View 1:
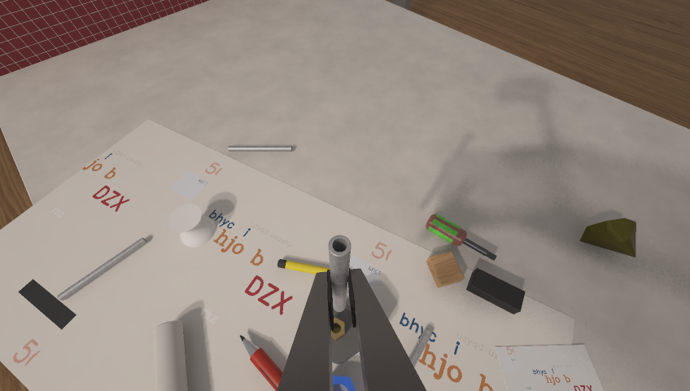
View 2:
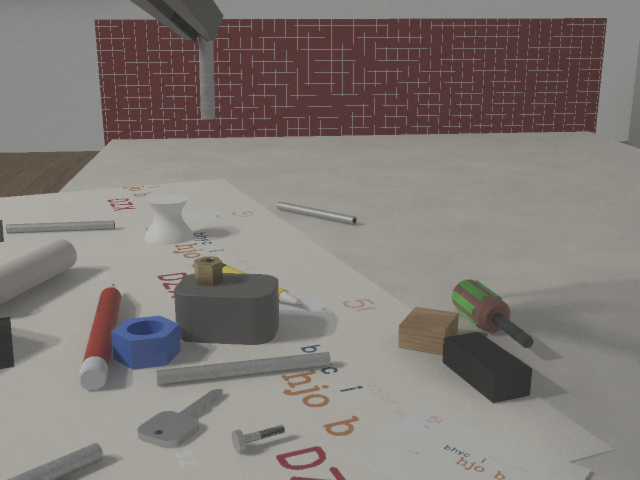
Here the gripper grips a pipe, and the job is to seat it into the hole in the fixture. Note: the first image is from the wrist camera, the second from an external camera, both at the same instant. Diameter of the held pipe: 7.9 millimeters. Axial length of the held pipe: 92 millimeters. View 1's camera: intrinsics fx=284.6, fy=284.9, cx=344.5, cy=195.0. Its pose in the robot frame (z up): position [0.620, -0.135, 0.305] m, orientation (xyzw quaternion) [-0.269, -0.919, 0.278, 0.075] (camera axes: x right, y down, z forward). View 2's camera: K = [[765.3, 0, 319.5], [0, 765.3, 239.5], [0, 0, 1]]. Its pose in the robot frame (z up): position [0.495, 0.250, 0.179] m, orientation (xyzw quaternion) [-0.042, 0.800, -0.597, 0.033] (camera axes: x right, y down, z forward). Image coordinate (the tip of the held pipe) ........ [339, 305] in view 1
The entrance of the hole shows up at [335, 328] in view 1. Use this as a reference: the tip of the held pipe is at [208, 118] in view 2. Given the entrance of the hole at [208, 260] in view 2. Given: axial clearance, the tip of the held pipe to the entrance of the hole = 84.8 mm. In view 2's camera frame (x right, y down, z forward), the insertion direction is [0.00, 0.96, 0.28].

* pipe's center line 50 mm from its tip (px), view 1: [339, 281]
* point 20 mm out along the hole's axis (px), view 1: [334, 323]
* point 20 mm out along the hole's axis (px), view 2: [206, 228]
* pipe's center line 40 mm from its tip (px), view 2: [206, 45]
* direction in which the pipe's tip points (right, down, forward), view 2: [-0.02, 0.95, 0.31]
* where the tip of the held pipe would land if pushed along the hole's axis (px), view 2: [214, 261]
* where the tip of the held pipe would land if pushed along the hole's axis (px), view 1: [341, 327]

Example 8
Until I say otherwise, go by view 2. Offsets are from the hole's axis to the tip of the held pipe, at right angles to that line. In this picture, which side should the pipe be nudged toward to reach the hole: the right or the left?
It should be nudged toward the left.

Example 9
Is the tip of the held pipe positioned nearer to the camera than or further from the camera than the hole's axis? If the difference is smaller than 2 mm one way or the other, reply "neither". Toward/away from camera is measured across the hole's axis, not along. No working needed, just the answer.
nearer

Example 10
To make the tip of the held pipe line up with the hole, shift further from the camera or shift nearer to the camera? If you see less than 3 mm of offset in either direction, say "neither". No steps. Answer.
further
